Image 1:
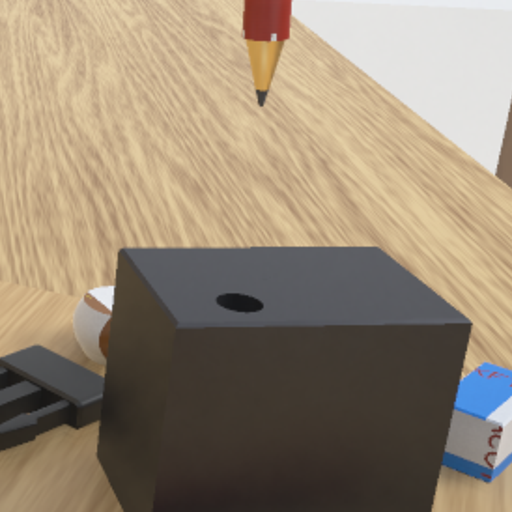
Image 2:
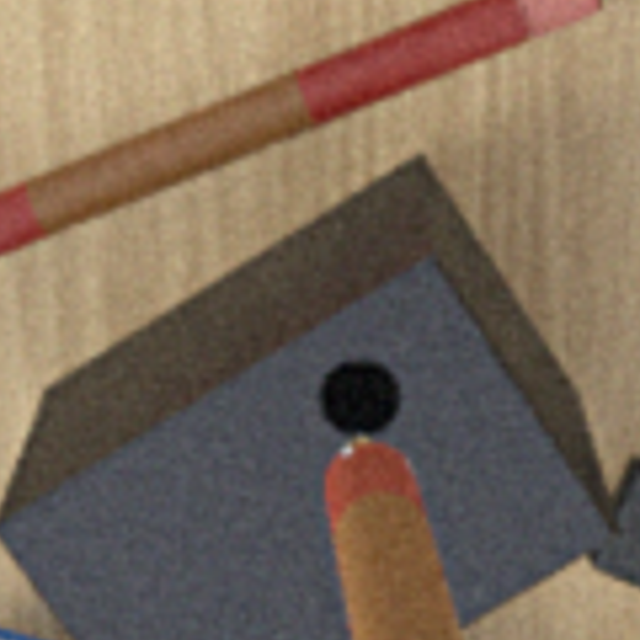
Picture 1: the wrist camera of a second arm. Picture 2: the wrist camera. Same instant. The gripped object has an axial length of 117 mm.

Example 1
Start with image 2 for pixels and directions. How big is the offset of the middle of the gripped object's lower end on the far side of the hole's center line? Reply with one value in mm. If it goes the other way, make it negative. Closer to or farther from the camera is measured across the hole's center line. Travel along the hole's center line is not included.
-11.7
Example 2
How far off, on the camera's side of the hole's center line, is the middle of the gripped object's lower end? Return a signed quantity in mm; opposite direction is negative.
11.7
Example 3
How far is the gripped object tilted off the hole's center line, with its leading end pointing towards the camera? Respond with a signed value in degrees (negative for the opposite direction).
0
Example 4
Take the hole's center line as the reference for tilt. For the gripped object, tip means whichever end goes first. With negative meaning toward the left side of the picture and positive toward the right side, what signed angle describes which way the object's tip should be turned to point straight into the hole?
+4°
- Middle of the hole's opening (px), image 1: [239, 302]
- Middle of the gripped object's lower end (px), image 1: [261, 105]
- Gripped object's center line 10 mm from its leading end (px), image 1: [264, 57]
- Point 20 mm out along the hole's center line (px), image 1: [251, 219]
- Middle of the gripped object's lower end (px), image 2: [358, 439]
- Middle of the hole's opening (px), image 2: [360, 398]
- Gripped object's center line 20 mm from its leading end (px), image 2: [374, 506]
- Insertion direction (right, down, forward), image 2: [-0.01, -0.28, 0.96]
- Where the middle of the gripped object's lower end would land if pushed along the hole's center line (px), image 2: [356, 310]
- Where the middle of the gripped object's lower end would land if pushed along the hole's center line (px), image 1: [229, 322]
